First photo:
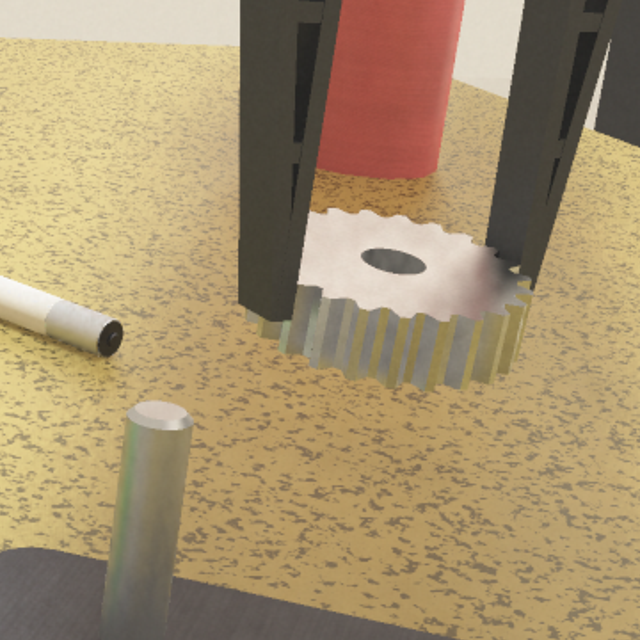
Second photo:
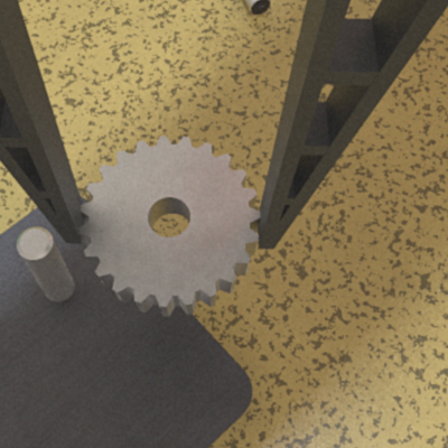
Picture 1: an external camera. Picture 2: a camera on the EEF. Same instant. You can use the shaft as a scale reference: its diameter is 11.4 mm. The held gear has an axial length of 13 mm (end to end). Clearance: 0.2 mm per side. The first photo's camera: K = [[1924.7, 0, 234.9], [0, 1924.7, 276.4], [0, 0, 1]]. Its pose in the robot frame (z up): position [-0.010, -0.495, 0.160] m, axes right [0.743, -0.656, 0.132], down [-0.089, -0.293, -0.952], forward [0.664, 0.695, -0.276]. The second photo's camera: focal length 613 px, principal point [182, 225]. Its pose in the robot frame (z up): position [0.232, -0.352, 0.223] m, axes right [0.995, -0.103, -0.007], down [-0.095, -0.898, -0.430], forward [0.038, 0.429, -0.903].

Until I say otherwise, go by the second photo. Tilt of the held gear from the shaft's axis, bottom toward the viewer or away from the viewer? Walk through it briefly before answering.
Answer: If it were straight, the held gear would be seen about 25° from end-on
It's seen about 19° from end-on
Its back end leans 25 - 19 = 6° toward the viewer, so its bottom points away from the viewer
Answer: away
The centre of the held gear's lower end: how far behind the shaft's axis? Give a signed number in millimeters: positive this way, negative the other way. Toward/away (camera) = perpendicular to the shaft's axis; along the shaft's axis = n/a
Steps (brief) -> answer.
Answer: The second photo: bottom at [171, 232], shaft at [33, 241]
The first photo: bottom at [379, 328], shaft at [161, 410]
Let g be the gap along the axis, d the offset away from the second photo's camera, and s the offset to the right in the second photo
s ≈ 40.4 mm
In the second photo it looks -16.5 mm out along the axis: 0.46 g + 0.86 d - 0.2 s = -16.5
In the first photo it looks 19.4 mm out along the axis: 0.94 g + 0.2 d + 0.28 s = 19.4
Solving: g = 12.1 mm, d = -16.2 mm
Answer: -16.2
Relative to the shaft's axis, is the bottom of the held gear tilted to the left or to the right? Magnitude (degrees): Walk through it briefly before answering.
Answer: Bottom at [171, 232]
10 mm back along its center line: [169, 220]
If it were straight, that would be at [171, 217]
The difference has a component of 2.4 px to the left
At about 3.57 px/mm, that's 2.4 / 3.57 = 0.7 mm
Its back end leans asin(0.7 / 10) = 4° that way, so its bottom points to the right
Answer: 4° right
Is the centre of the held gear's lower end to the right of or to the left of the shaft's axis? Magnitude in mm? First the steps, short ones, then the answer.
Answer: Bottom at [171, 232], shaft at [33, 241]
Gap along the axis ≈ 12.0 mm
Pushed straight on, it lands at [172, 248]
Its miss has a component of 130.7 px to the right
Scale that way ≈ 3.23 px/mm
Offset = 130.7 / 3.23 = 40.5 mm
Answer: 40.5 mm right
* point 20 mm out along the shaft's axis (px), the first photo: [175, 297]
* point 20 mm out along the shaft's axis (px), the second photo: [18, 212]
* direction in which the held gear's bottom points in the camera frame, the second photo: [0.04, 0.34, 0.94]
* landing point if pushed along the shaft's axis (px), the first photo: [369, 391]
